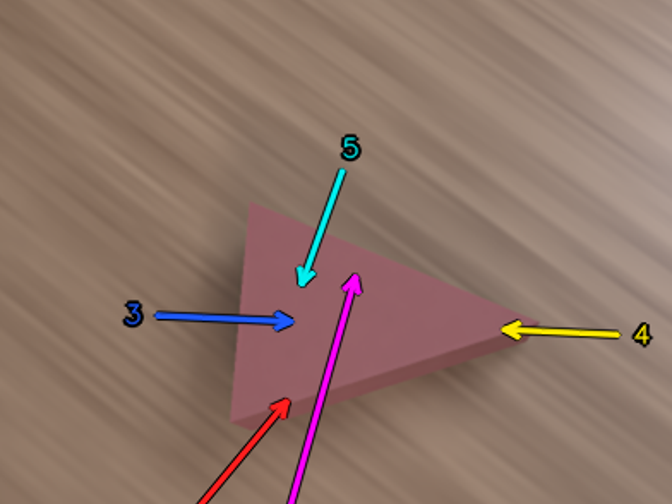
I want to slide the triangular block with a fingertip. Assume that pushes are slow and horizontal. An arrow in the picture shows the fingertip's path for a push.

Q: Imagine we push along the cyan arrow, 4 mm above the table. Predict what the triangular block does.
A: It slides, and turns counterclockwise by about 35° (seen from above).
